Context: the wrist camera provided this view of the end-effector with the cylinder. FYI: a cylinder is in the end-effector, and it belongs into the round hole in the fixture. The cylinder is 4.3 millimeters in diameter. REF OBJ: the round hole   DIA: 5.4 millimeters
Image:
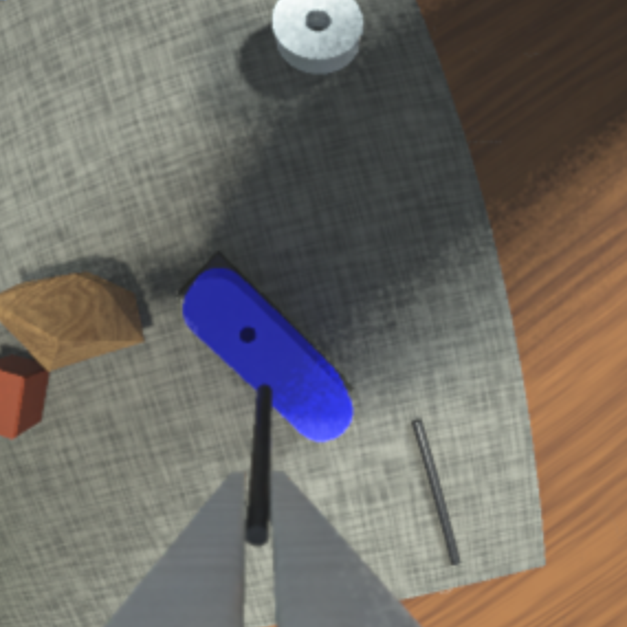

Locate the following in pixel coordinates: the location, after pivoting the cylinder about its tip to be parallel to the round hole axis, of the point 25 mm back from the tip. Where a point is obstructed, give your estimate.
[266, 426]
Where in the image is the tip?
[264, 391]
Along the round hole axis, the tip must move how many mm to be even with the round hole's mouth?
Can't tell exactly from nearly end-on: about 35 to 56 mm. A side view would settle it.
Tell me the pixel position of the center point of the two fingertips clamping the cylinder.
[257, 484]
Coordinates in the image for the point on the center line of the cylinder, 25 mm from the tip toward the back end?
[262, 433]
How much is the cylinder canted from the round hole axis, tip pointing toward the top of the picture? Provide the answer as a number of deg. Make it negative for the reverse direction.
4
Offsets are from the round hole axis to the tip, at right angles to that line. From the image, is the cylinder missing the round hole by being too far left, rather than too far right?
No
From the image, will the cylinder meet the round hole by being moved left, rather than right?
Yes
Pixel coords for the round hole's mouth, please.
[247, 334]
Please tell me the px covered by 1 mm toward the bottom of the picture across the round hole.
3.0
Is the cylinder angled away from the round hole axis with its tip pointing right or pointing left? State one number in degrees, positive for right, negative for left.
2
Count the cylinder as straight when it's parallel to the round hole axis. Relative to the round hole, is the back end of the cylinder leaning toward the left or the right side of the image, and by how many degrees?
Toward the left side, 2 degrees
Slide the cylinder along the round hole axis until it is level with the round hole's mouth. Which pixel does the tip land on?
[261, 353]
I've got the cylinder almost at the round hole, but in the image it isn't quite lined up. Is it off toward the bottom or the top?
bottom
